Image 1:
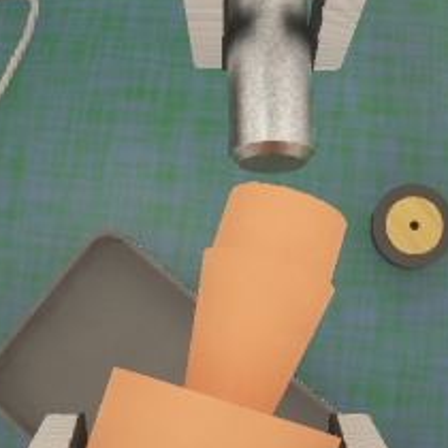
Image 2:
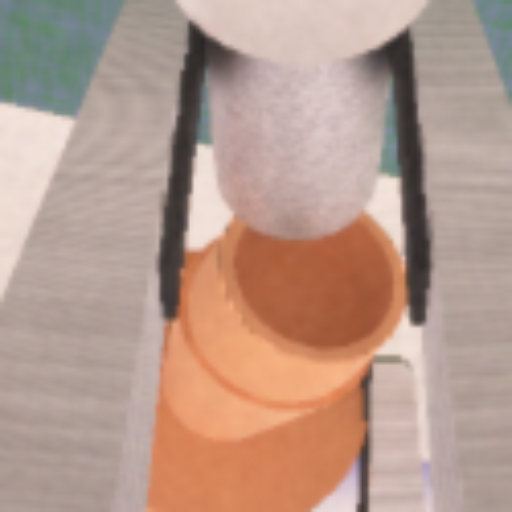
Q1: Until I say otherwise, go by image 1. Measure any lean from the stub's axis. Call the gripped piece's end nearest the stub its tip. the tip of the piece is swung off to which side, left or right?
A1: right

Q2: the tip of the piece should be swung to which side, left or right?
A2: left

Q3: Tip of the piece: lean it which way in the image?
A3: Left

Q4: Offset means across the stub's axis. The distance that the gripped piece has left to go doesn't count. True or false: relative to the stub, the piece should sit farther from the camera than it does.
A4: True

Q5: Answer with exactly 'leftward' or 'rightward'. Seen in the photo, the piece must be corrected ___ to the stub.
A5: leftward

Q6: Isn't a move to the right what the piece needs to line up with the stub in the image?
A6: No

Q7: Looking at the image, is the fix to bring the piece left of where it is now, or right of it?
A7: The fix is to bring it left.

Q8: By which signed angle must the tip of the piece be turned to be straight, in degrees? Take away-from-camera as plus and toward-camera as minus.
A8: -5°

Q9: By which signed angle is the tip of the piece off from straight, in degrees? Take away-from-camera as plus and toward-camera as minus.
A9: +5°
